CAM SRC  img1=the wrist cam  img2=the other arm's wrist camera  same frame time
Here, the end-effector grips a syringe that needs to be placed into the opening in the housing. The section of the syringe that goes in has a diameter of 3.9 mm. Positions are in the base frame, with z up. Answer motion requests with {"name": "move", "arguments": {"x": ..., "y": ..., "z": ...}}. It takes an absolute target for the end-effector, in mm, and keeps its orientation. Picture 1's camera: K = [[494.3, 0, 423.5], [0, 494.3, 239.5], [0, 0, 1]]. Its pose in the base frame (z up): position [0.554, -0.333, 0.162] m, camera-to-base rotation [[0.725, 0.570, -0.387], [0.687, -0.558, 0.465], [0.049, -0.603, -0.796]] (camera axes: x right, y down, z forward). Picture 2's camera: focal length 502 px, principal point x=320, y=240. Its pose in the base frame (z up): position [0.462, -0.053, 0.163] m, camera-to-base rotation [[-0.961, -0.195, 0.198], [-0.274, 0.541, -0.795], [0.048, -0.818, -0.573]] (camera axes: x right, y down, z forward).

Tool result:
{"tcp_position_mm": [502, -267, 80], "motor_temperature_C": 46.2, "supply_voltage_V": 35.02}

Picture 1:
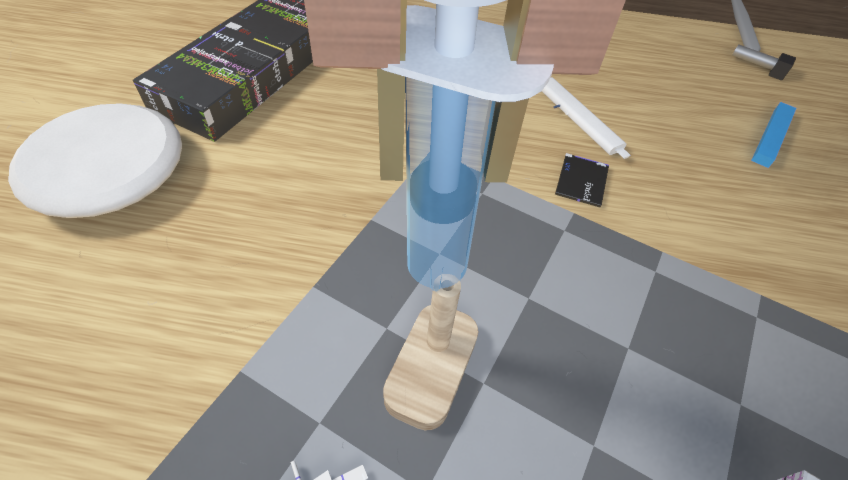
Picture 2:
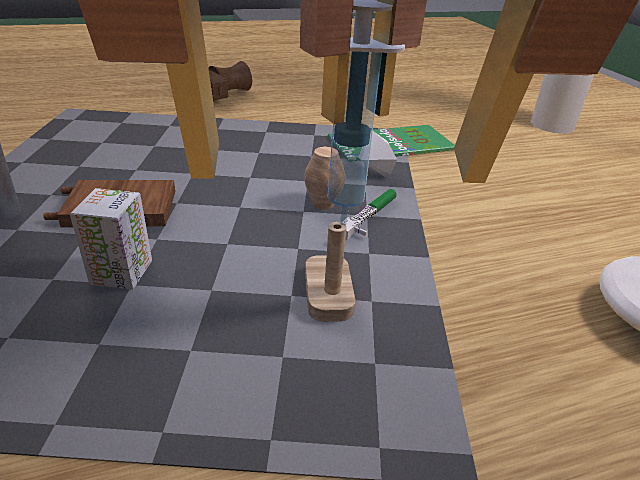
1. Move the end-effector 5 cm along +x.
{"name": "move", "arguments": {"x": 552, "y": -267, "z": 80}}
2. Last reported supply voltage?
35.02 V
